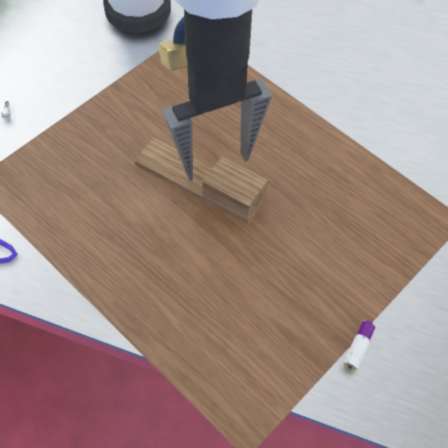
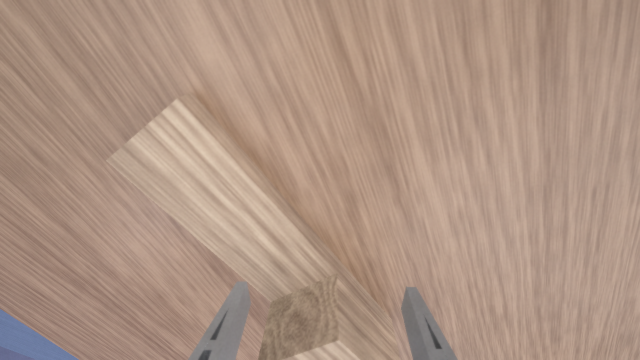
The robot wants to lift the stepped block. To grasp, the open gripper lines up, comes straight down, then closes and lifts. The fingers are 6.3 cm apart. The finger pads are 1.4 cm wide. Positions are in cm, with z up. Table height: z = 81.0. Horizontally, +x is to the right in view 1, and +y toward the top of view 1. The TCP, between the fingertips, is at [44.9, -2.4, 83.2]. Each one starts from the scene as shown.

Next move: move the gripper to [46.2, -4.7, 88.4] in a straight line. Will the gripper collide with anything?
No.

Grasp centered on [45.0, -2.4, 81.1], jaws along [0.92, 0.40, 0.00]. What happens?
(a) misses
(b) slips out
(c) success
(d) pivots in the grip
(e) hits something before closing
e

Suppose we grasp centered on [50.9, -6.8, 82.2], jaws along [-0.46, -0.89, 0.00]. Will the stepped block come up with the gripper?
No

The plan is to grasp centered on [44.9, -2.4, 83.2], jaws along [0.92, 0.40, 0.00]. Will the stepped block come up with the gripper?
No

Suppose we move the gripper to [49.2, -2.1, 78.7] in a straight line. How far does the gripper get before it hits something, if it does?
About 1.8 cm

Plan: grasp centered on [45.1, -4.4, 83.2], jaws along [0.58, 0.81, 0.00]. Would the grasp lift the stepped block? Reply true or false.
true

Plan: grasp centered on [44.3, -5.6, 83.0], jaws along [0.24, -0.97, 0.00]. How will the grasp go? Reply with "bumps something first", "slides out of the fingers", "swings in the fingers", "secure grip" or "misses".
slides out of the fingers

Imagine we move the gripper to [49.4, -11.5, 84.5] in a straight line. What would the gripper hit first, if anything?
The stepped block

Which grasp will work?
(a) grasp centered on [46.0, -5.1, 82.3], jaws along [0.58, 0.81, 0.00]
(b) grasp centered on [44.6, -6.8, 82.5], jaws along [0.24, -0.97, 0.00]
(a)

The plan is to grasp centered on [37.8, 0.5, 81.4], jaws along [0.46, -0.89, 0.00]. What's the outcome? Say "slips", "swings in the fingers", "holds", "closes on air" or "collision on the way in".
collision on the way in
